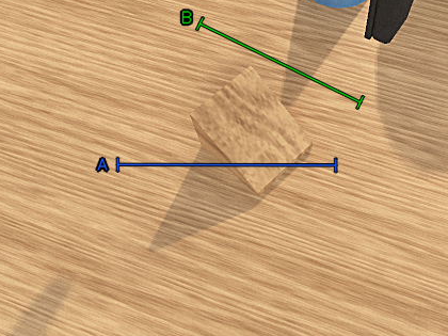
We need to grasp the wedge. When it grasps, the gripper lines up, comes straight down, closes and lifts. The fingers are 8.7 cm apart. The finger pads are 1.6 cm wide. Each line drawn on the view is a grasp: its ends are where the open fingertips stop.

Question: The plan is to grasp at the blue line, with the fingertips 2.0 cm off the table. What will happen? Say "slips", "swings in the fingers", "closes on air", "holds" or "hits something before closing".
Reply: closes on air
